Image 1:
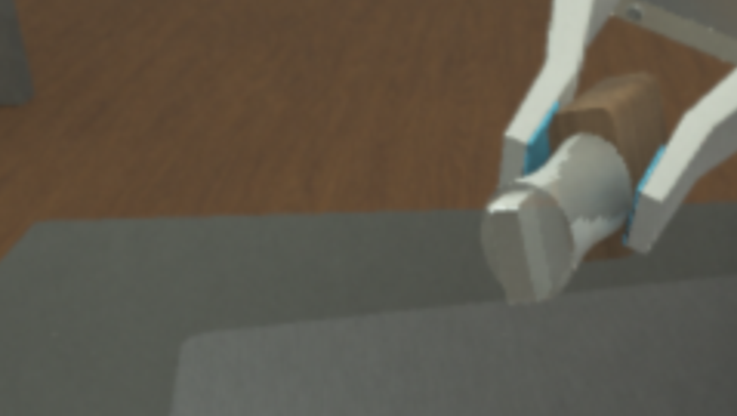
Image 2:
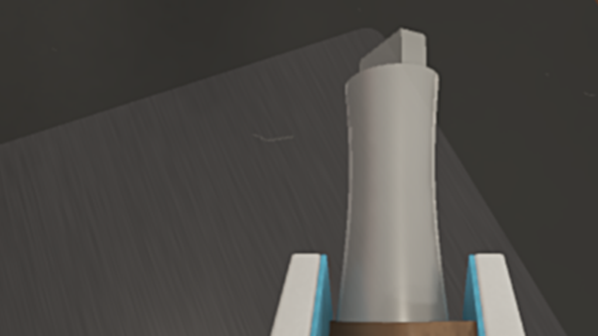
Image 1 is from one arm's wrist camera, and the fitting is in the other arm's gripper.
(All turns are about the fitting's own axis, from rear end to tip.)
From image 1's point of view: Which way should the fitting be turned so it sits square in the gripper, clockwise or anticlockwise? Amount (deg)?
31 degrees clockwise

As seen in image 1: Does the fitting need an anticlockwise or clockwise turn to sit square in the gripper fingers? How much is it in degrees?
31 degrees clockwise
